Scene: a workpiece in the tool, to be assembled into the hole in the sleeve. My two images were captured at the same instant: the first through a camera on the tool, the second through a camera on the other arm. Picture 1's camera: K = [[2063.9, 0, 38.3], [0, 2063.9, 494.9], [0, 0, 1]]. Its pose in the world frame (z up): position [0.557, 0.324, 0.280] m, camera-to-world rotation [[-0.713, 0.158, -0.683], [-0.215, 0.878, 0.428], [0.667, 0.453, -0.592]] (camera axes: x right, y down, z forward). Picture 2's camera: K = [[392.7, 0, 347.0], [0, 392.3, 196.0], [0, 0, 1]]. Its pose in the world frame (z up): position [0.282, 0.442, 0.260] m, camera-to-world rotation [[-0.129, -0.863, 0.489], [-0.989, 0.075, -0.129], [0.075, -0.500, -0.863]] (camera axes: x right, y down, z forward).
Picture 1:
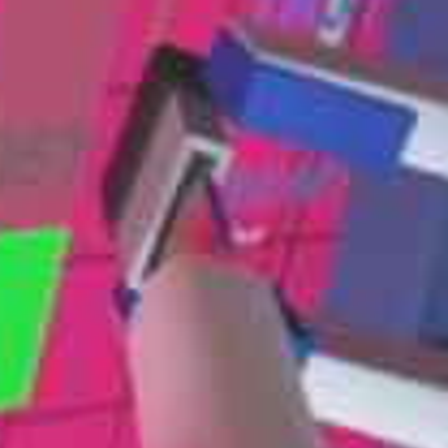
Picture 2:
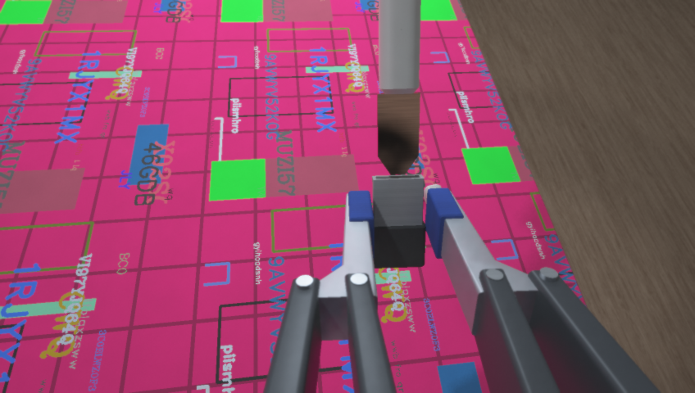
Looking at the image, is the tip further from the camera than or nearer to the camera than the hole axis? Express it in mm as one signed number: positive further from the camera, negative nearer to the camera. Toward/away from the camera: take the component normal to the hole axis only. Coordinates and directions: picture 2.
0

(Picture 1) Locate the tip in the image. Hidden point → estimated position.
(177, 221)

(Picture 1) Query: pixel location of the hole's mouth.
(178, 219)

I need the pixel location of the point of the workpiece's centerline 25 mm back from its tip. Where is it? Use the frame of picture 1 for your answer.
(194, 293)

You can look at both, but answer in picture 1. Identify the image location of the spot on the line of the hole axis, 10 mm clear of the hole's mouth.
(186, 246)

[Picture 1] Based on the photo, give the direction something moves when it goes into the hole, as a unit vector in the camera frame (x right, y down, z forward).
[-0.03, -0.44, 0.90]

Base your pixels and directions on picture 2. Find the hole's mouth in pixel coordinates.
(397, 177)

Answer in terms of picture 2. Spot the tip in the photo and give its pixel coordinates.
(397, 174)

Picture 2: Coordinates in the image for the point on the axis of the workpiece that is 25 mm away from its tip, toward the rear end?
(398, 113)

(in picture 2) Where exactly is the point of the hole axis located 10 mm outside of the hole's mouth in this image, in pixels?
(398, 153)

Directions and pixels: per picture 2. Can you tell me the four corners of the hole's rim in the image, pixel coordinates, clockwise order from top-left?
(375, 176), (418, 175), (420, 177), (376, 179)

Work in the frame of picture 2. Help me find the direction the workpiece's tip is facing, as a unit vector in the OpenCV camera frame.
[0.03, 0.95, 0.31]

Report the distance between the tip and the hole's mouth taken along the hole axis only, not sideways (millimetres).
1

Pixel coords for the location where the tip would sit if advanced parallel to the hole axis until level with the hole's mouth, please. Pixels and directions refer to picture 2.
(397, 176)

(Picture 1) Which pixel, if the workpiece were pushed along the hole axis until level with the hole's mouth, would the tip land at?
(176, 218)
